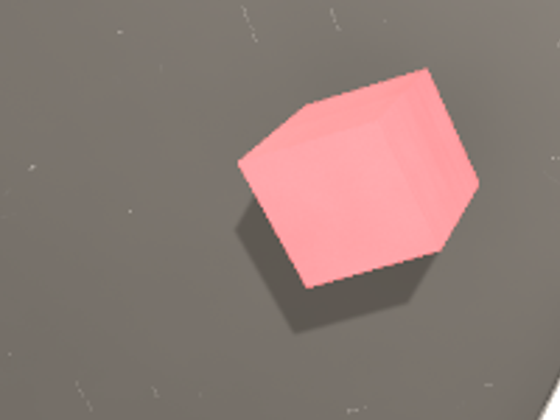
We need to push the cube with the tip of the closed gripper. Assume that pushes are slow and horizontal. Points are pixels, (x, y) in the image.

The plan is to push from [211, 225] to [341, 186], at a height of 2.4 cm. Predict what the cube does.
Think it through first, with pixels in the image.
In the image, it goes mostly right.
The center of mass is at [369, 174]. Projected to the push's height, it's at [364, 179].
The push's line passes through the center of mass.
Pushing right, through the center of mass, slides it with almost no turn.
Answer: It slides along with almost no turn.
